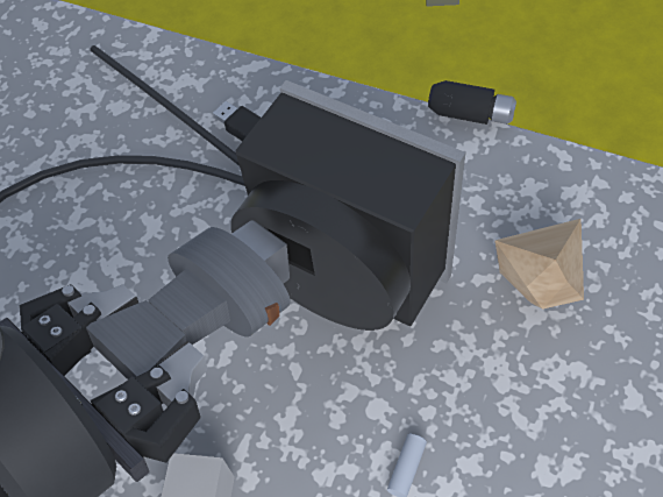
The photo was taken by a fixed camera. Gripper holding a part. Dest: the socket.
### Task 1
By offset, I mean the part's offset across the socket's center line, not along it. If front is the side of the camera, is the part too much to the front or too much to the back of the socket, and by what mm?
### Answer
Too much to the front, 10 mm.
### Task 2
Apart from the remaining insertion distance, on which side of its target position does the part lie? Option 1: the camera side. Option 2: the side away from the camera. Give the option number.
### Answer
1
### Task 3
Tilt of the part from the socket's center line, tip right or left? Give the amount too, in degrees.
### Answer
17° right
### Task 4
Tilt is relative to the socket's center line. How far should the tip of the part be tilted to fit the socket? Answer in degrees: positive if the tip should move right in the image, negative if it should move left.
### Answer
-17°
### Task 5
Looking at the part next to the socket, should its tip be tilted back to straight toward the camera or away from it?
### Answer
Its tip should be tilted back toward the camera.
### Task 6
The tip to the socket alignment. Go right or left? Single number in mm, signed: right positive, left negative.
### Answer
7
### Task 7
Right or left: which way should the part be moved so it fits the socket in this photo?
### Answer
right
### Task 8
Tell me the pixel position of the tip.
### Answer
[272, 248]
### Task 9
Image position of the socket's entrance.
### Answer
[290, 252]
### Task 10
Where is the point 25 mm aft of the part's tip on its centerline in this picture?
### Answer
[228, 280]
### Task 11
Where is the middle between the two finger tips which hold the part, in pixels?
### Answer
[163, 325]
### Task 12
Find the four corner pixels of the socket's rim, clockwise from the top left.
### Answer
[266, 229], [308, 249], [313, 274], [272, 254]
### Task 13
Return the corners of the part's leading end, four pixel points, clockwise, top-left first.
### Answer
[254, 220], [286, 244], [289, 276], [258, 253]
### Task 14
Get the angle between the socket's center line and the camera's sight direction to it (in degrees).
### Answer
67
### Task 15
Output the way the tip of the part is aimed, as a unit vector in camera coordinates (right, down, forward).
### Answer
[0.70, -0.55, 0.46]
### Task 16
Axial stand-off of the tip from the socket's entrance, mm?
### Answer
8 mm
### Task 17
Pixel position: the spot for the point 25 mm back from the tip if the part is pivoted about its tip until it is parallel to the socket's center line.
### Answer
[240, 293]
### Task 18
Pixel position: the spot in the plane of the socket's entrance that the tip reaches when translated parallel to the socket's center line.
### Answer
[281, 235]
